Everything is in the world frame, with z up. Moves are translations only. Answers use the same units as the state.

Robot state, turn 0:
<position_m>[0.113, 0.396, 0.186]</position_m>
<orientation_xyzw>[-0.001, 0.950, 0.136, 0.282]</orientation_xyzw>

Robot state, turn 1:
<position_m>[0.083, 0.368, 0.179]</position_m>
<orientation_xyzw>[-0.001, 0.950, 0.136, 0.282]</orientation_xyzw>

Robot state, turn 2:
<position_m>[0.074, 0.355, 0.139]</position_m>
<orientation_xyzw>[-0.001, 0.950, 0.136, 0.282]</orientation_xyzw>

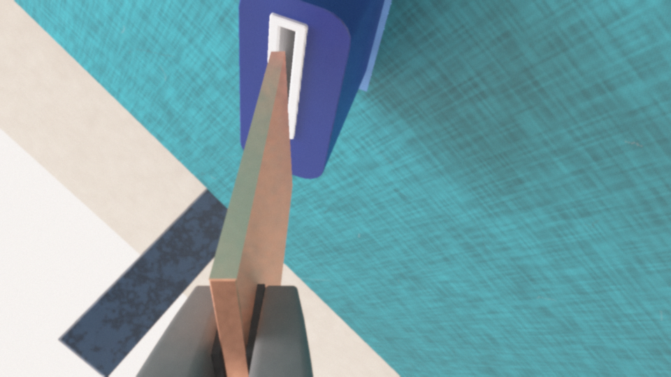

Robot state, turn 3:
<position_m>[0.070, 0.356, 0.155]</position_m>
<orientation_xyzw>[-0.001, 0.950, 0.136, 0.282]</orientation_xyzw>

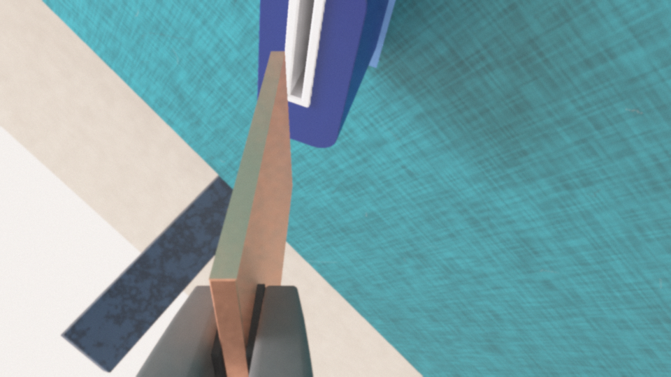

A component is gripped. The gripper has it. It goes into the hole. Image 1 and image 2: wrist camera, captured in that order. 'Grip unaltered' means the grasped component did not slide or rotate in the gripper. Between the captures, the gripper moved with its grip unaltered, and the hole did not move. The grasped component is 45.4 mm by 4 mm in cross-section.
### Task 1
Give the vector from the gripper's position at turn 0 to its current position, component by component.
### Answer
[-0.043, -0.040, -0.031]
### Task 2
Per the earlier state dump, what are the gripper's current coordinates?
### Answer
[0.070, 0.356, 0.155]
